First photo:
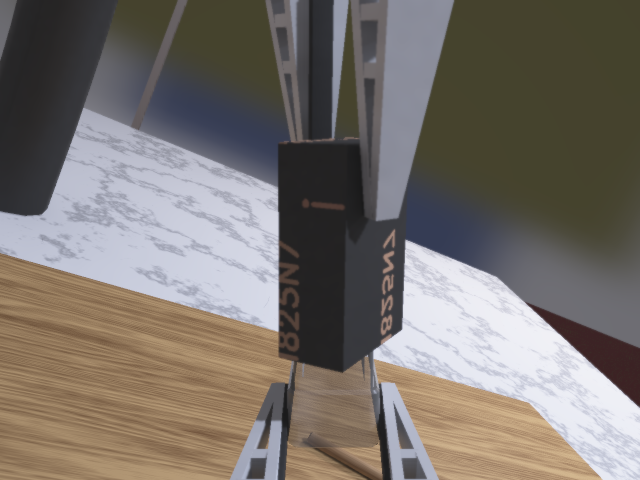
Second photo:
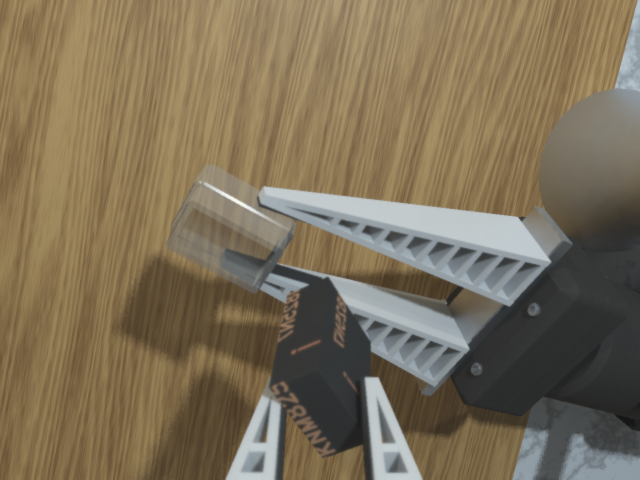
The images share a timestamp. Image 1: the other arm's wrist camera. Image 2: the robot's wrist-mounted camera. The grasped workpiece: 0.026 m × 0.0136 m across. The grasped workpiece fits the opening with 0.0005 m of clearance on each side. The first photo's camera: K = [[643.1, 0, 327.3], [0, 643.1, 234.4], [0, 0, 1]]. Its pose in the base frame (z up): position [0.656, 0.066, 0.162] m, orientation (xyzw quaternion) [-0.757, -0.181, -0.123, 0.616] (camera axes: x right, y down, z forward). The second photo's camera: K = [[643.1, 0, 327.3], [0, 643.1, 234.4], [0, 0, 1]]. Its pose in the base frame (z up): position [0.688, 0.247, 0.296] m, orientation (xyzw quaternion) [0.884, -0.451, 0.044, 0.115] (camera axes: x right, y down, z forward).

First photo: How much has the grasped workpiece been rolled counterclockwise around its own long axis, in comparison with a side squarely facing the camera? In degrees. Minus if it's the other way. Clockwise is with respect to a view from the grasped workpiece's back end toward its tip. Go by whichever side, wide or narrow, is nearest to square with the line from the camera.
-27.9
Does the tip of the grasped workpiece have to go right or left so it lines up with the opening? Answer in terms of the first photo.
Left
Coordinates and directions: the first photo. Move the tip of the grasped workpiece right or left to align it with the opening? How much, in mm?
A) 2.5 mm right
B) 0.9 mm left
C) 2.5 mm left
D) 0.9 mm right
C
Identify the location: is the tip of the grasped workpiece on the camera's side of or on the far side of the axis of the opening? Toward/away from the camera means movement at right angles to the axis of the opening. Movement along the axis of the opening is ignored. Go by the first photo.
Camera's side
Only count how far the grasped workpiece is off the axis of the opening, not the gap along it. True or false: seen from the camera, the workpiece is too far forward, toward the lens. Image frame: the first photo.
True
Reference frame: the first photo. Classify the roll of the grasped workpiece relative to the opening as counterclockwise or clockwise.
Clockwise
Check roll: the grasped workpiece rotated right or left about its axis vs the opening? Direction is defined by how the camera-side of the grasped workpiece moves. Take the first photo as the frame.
Left
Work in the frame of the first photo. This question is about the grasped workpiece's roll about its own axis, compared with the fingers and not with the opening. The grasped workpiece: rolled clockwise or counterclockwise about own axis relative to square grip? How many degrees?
30.2 deg counterclockwise
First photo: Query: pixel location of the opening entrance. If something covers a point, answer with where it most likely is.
(333, 328)
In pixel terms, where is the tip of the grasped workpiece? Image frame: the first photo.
(344, 343)
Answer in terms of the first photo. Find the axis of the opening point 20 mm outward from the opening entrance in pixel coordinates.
(333, 251)
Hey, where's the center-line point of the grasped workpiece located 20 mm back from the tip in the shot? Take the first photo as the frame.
(346, 244)
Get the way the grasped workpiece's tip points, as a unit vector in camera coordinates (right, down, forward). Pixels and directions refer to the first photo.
[-0.01, 0.98, 0.19]
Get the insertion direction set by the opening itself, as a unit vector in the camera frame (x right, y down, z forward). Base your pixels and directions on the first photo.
[0.00, 0.98, 0.18]
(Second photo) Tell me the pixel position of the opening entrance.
(224, 248)
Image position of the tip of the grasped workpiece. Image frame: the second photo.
(329, 318)
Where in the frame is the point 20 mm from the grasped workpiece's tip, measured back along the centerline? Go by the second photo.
(325, 362)
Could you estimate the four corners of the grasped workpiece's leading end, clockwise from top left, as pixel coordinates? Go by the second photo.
(287, 294), (328, 275), (370, 341), (331, 357)
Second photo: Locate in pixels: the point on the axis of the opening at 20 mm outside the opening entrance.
(208, 285)
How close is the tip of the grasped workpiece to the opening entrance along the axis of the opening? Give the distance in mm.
8.9 mm
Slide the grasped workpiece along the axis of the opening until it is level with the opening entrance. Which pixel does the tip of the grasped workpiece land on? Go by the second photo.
(331, 300)
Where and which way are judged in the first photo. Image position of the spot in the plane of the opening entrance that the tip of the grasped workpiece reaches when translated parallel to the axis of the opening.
(344, 386)
